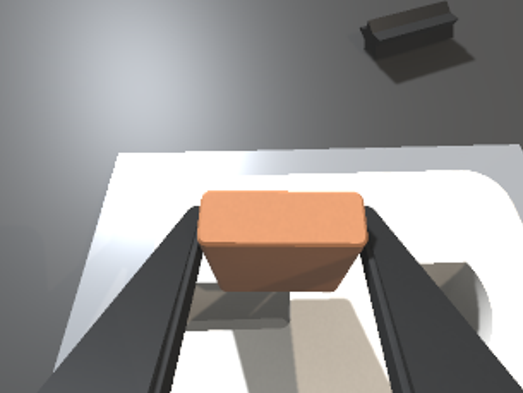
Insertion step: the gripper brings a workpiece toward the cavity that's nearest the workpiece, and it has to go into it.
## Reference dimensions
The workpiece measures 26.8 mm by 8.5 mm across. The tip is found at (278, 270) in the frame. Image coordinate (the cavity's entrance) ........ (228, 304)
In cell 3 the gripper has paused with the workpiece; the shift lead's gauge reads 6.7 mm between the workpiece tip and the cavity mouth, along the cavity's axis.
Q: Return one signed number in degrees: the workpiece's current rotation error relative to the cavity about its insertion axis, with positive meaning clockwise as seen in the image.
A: 2
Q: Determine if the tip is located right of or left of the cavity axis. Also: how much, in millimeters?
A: 12 mm right
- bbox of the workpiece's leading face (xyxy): [220, 252, 336, 290]
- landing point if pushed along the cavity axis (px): (278, 283)
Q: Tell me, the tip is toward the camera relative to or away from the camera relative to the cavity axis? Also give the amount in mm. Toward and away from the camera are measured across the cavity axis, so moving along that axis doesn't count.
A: 3 mm away
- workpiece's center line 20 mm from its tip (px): (280, 249)
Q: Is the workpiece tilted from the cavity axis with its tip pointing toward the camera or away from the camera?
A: away
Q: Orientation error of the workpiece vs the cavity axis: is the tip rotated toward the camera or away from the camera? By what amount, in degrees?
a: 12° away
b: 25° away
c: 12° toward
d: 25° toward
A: a
